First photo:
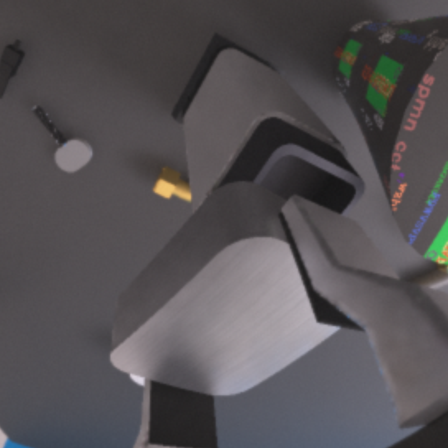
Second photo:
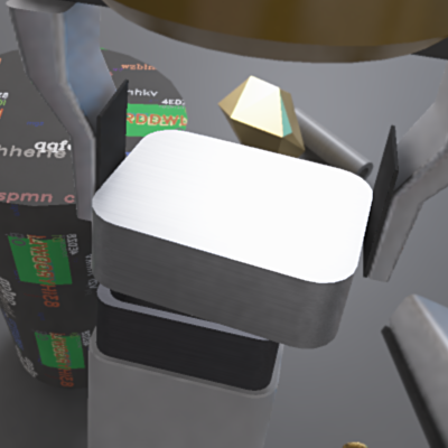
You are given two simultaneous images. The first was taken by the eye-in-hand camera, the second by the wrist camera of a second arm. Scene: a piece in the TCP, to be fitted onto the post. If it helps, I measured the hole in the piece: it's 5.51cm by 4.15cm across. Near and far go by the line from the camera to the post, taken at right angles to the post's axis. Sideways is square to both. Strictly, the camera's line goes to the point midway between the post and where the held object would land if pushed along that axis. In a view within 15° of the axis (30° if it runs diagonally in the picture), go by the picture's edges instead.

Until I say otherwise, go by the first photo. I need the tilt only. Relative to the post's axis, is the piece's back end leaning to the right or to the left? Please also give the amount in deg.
0 deg
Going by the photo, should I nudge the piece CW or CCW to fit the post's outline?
Nudge it 7° CCW.
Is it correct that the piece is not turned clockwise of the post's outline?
No
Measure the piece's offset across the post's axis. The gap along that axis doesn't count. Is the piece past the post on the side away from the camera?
No
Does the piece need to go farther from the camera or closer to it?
Farther from the camera, by 8.9 mm.
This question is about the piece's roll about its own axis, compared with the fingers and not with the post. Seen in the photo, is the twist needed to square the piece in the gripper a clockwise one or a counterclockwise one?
It's a counterclockwise twist.
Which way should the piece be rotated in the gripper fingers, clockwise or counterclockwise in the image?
Counterclockwise
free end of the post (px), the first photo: [284, 224]
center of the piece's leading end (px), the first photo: [229, 282]
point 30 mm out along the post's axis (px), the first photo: [309, 289]
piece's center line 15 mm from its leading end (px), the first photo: [236, 325]
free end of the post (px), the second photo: [198, 276]
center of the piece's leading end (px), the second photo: [227, 258]
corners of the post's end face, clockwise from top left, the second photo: [131, 221], [293, 254], [280, 344], [91, 301]
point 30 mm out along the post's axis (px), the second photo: [208, 193]
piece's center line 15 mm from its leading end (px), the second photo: [234, 209]
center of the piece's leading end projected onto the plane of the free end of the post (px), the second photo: [216, 332]
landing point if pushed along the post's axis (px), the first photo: [218, 224]
